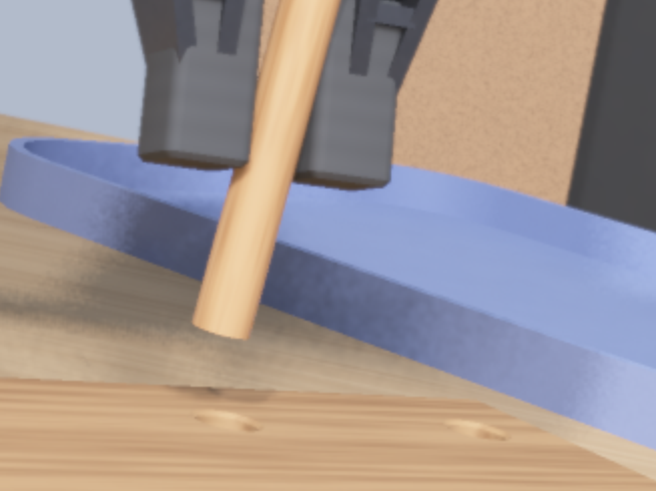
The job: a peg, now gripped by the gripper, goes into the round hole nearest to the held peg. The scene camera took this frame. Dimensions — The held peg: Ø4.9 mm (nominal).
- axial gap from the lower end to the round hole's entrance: 7.2 mm
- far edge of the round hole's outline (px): [228, 413]
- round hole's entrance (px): [226, 420]
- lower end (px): [220, 330]
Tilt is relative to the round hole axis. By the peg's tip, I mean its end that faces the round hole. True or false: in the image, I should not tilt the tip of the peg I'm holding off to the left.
True
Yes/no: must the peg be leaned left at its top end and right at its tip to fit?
yes
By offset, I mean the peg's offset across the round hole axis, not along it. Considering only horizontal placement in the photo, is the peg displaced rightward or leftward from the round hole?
It's displaced leftward.
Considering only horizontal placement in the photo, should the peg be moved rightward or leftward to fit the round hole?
It should be moved rightward.
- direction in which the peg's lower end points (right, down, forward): [-0.26, 0.97, -0.02]
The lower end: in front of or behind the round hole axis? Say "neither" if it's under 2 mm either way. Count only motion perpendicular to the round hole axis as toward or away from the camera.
neither
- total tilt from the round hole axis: 5°
